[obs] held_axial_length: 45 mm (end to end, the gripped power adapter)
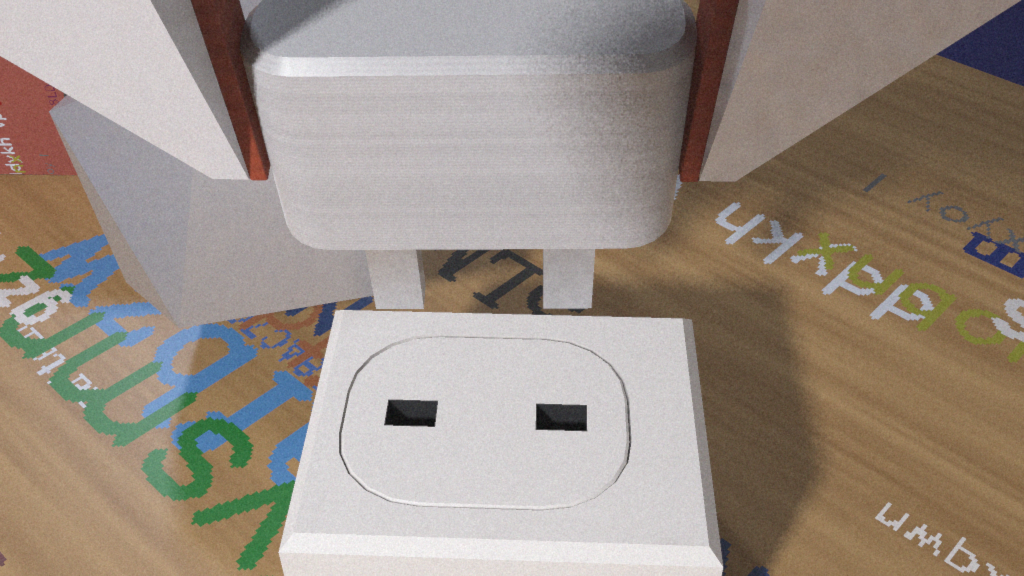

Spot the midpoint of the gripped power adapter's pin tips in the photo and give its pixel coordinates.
(483, 298)
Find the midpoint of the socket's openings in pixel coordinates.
(486, 415)
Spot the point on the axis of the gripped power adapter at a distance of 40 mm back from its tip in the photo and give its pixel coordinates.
(469, 61)
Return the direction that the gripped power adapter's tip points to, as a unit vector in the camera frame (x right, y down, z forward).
[0.02, 0.62, 0.78]
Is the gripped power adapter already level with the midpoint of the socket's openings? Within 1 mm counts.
No
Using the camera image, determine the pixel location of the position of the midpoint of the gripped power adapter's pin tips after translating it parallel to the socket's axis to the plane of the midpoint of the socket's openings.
(486, 413)
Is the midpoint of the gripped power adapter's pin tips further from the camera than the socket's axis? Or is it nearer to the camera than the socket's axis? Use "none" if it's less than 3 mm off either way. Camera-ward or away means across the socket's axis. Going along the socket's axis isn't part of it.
none
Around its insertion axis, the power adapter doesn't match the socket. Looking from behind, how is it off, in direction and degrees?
Counter-clockwise by 2°
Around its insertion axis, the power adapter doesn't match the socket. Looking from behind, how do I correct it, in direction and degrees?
Clockwise by 2°
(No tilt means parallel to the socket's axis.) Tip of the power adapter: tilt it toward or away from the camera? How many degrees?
Toward, 10°
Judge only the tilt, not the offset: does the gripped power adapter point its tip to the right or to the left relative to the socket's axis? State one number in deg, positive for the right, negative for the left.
+1
